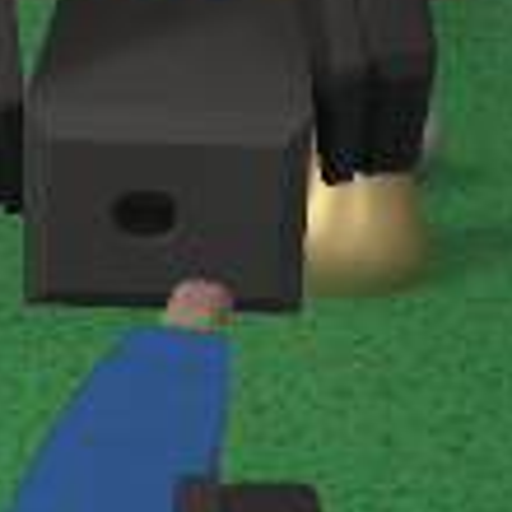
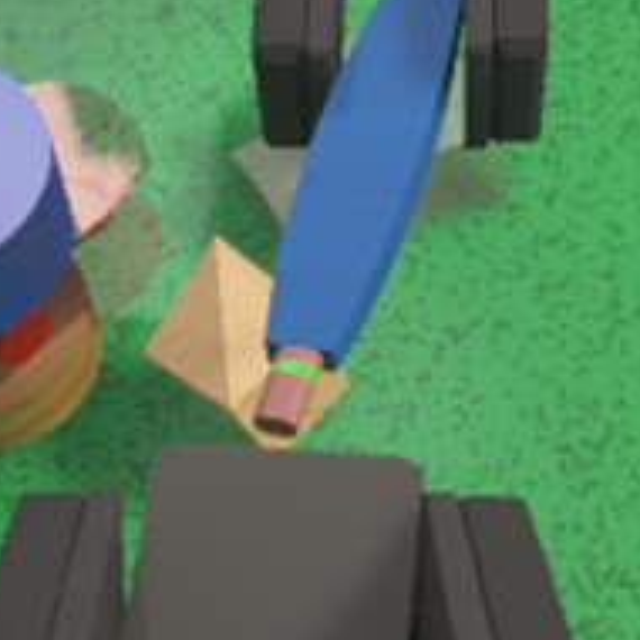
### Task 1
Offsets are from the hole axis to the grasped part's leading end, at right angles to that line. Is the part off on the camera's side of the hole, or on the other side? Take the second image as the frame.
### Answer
the other side
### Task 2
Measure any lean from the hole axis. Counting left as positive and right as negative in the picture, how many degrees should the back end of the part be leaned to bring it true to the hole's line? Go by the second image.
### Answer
9°
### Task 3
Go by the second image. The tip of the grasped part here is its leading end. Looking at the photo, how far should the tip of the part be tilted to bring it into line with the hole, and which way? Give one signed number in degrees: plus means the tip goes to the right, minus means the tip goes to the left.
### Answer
9°
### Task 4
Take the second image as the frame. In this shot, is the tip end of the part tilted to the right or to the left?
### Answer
It's tilted to the left.
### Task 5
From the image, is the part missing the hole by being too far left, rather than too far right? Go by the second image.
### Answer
Yes
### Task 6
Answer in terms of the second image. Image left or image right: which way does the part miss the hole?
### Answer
Image left
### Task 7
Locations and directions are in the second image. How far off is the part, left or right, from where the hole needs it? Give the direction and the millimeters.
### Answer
4 mm left
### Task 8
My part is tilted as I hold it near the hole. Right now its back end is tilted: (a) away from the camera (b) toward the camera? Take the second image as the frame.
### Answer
a
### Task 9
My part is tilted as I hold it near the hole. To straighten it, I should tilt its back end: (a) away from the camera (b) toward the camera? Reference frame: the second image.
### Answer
b
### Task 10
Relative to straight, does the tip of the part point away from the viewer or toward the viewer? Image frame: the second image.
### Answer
toward
